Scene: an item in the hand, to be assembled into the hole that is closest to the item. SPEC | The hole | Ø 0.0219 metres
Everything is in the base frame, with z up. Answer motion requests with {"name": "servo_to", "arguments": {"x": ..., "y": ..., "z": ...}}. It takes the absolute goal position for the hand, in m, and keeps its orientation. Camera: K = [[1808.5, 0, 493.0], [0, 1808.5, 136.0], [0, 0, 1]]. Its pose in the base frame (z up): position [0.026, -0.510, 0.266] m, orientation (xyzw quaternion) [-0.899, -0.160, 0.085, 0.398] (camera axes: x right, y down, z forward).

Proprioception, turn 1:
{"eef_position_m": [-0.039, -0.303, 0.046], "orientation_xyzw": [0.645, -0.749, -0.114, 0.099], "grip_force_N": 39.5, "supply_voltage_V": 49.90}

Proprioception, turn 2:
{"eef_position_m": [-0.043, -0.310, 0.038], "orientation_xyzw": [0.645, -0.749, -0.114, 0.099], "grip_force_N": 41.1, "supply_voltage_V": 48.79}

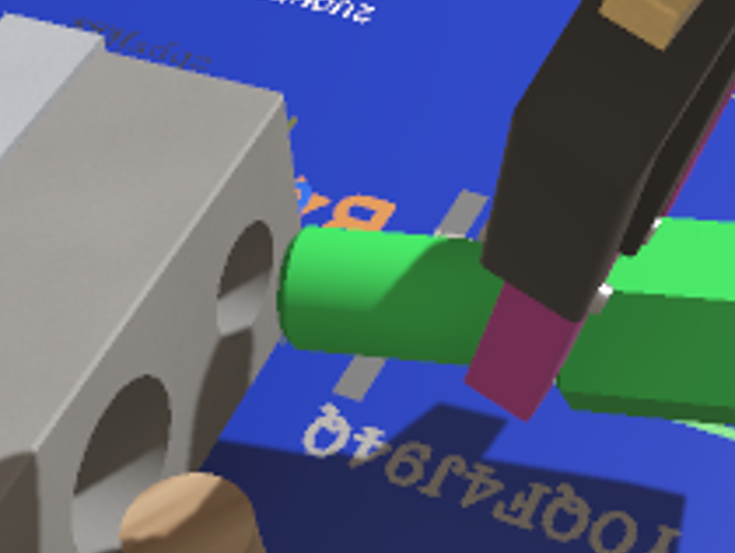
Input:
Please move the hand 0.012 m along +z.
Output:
{"name": "servo_to", "arguments": {"x": -0.043, "y": -0.310, "z": 0.050}}

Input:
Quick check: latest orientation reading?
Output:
[0.645, -0.749, -0.114, 0.099]

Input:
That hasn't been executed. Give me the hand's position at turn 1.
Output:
[-0.039, -0.303, 0.046]
